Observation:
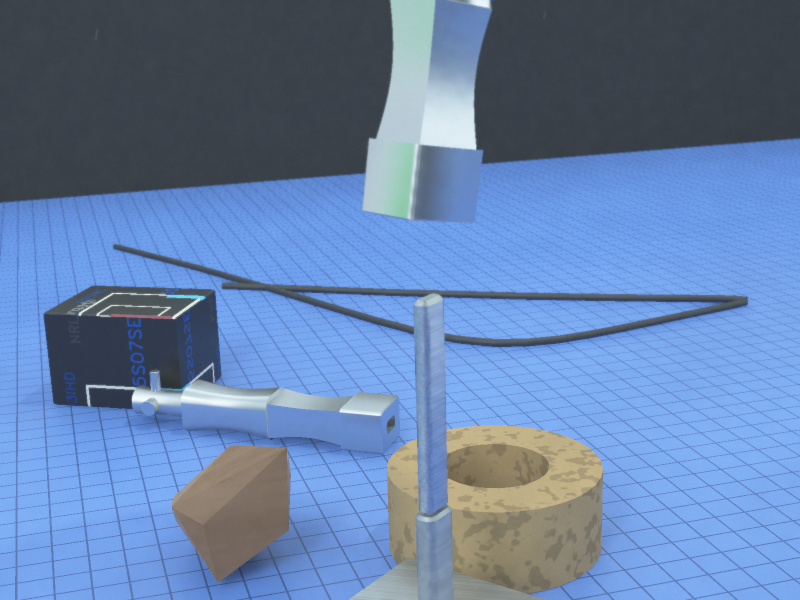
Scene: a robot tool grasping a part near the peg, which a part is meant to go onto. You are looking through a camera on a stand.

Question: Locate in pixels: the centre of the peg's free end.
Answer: [428, 297]
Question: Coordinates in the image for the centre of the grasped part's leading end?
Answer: [418, 217]
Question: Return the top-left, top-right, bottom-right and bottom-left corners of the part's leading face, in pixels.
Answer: [359, 211], [426, 214], [477, 223], [409, 221]
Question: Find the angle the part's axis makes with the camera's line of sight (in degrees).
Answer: 86
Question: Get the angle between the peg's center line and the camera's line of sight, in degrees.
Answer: 74
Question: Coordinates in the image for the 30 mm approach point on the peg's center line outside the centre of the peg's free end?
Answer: [424, 124]
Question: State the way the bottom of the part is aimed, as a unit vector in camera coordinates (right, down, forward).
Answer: [-0.10, 0.98, 0.14]
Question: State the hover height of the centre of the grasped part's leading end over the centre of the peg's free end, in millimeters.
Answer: 15
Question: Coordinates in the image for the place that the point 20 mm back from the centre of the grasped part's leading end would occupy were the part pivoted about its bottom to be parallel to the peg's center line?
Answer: [415, 95]
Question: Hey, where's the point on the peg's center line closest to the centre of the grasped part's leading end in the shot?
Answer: [426, 210]
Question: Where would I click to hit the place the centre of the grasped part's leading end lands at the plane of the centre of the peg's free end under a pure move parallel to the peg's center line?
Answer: [420, 306]
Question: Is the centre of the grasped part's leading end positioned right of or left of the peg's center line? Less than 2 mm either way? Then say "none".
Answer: none
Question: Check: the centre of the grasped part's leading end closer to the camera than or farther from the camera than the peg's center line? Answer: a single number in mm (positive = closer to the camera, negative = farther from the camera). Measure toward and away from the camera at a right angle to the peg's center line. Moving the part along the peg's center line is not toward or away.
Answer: 6
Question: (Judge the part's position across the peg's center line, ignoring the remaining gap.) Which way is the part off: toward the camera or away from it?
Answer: Toward the camera, 6 mm.
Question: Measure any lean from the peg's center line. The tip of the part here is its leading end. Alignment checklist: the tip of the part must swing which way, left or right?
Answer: right
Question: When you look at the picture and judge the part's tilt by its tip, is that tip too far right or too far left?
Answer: The tip is too far left.
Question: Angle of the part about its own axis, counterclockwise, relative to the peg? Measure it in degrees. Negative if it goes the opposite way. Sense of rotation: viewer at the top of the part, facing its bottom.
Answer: -12
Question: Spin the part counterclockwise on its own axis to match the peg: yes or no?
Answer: yes
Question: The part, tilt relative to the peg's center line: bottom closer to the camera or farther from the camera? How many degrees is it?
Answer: 8° closer
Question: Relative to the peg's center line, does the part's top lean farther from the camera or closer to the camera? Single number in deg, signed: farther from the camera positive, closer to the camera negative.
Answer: 8
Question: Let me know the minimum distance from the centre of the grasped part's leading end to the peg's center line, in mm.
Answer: 6
